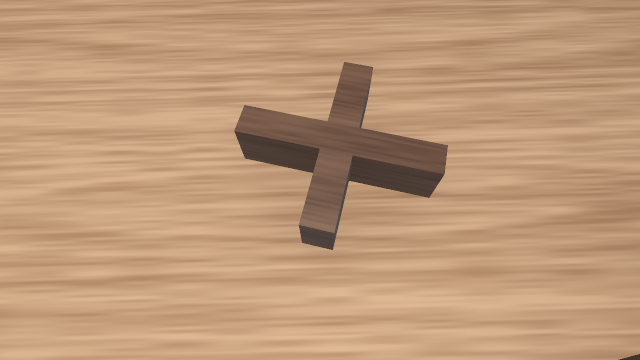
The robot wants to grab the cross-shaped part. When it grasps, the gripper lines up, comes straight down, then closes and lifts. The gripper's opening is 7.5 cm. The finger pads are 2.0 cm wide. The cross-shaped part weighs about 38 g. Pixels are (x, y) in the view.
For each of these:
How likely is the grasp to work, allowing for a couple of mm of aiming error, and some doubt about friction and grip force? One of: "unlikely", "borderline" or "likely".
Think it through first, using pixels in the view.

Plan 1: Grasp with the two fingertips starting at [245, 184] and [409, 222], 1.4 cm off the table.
Way in: clear.
The fingers overlap it by 1.2 cm from their tips.
Width at the pads: 1.4 cm
Once gripped, the pads press on it head-on.
Weight: about 38 g
Center of mass: [338, 152], 2.7 cm horizontally from the middle of where it's gripped
The pads can hold that.
Answer: likely
